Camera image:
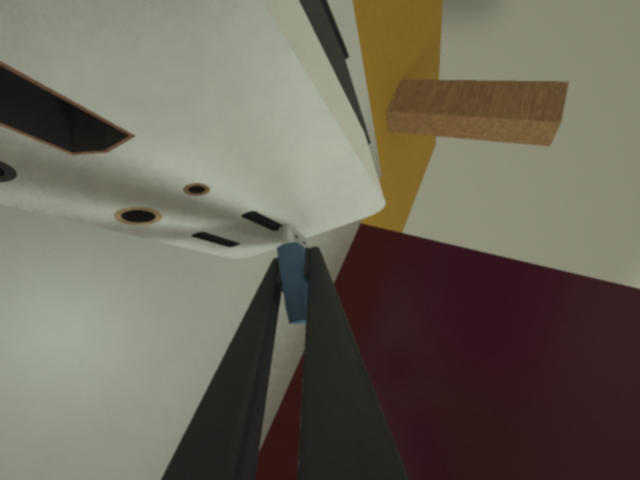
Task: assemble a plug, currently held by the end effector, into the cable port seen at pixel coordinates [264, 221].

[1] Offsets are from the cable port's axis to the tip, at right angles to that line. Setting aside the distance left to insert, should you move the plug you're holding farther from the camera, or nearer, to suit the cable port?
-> Nearer
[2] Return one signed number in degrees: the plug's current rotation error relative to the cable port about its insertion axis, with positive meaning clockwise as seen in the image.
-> 8
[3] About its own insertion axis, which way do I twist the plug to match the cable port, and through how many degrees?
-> Counterclockwise, through 8 degrees.
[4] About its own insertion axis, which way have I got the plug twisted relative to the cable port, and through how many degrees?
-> Clockwise, through 8 degrees.
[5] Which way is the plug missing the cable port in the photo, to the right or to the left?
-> It's missing it to the right.
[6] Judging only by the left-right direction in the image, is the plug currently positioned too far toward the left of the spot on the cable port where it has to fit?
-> No
